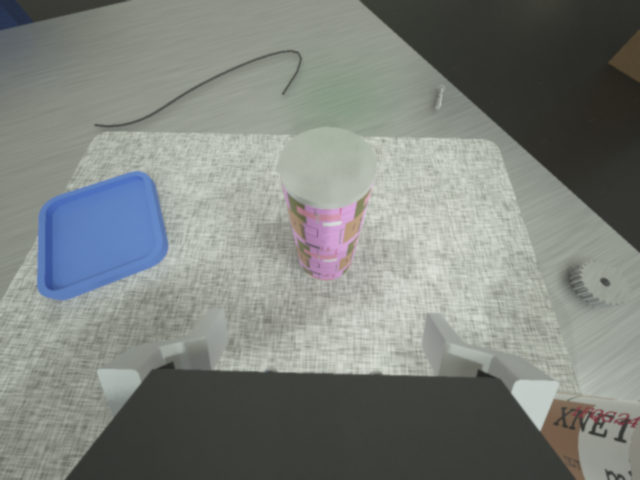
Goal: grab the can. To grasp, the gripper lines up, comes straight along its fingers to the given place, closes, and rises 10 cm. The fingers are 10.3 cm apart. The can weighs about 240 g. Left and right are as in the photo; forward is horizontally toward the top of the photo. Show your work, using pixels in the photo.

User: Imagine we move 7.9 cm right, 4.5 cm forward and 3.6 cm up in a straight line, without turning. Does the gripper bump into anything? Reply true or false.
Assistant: Path of the gripper's tip: (324, 328) to (492, 218)
Height above the table: 10.0 cm to 13.6 cm
Nothing is in the way.
Answer: false
